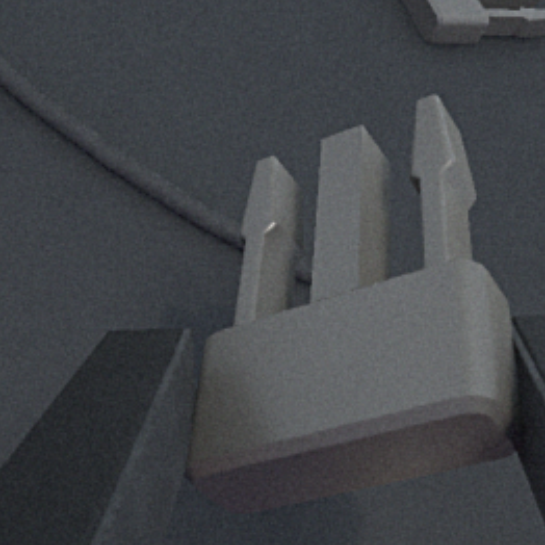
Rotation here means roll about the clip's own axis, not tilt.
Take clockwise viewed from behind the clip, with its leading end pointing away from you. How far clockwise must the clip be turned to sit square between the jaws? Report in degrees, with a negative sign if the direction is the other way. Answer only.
27

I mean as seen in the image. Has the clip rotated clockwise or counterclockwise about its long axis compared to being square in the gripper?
Counterclockwise

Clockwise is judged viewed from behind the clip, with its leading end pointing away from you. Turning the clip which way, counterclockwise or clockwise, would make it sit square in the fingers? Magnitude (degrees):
27° clockwise
